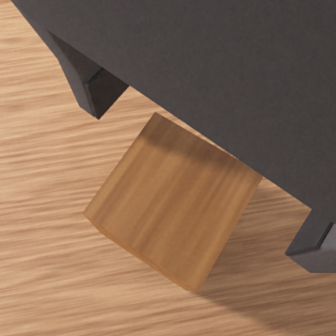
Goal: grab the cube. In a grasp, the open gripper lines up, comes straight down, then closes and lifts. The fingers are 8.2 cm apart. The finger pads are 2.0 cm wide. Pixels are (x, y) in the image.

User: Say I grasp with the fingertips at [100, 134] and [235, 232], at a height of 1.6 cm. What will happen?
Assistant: It's held firmly, and lifts cleanly.
